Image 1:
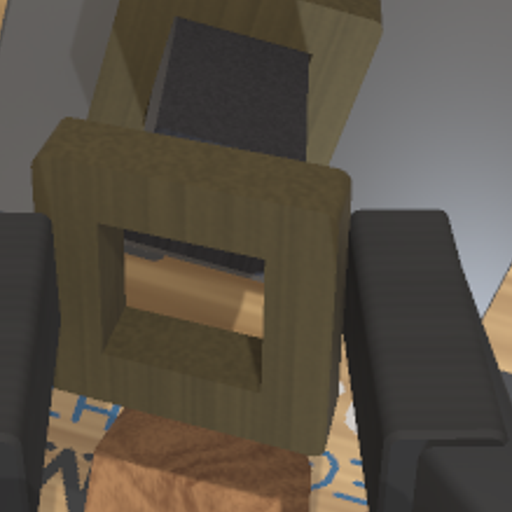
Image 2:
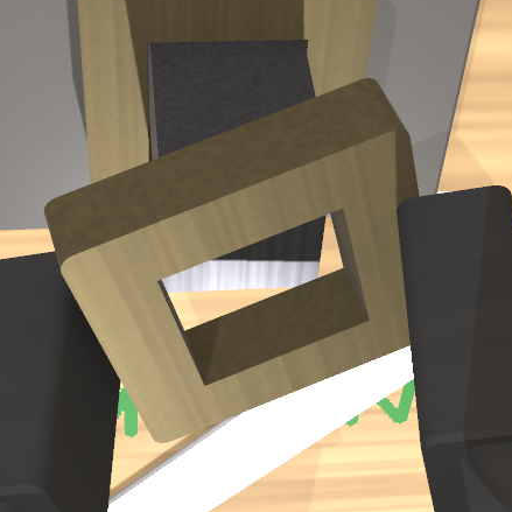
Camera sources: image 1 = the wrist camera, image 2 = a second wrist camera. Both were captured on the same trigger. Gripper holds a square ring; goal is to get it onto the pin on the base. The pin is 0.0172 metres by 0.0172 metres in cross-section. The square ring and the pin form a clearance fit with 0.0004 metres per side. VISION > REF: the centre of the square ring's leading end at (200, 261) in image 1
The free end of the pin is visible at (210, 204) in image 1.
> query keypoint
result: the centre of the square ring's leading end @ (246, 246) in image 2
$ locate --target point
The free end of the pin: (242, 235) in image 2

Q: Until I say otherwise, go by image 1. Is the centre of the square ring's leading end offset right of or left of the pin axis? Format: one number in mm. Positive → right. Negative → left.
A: -0.3
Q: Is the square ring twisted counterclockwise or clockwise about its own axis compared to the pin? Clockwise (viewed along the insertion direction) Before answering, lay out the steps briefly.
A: Across its leading end, its midline runs from (65, 231) to (345, 293)
Matched to the pin, that would run from (68, 202) to (338, 322)
So it's rolled about 15° counterclockwise
Answer: Counterclockwise
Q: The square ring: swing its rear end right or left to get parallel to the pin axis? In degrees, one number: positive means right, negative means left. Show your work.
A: Leading end at (200, 261)
10 mm back along its center line: (172, 325)
If it were straight, that would be at (191, 332)
The difference has a component of 20.0 px left
At about 9.73 px/mm, that's 20.0 / 9.73 = 2.1 mm
Its rear end leans asin(2.1 / 10) = 12° that way, so its leading end points right
Answer: 12
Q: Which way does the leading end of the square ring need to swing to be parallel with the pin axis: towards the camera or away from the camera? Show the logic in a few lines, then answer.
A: Leading end at (200, 261)
10 mm back along its center line: (172, 325)
If it were straight, that would be at (191, 332)
The difference has a component of 2.1 px towards the camera
At about 6.99 px/mm, that's 2.1 / 6.99 = 0.3 mm
Its rear end leans asin(0.3 / 10) = 2° that way, so its leading end points away from the camera
Answer: Towards
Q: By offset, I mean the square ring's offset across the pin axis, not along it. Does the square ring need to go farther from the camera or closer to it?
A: Closer to the camera, by 3.7 mm.
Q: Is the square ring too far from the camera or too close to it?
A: Too far from the camera, by 3.7 mm.
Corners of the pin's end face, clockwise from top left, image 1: (155, 126), (306, 167), (262, 277), (120, 238)
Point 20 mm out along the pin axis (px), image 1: (193, 345)
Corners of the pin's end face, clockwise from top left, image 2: (159, 179), (331, 173), (316, 285), (161, 293)
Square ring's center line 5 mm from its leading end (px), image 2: (262, 283)
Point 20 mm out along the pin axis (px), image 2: (263, 390)
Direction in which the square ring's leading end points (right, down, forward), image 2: [-0.32, -0.71, 0.63]
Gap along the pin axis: 5.1 mm
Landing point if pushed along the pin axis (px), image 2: (241, 210)
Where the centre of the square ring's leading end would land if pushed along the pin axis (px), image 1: (204, 228)
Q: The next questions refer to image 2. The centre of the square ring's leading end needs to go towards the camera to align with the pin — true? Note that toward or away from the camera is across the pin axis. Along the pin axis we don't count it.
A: No
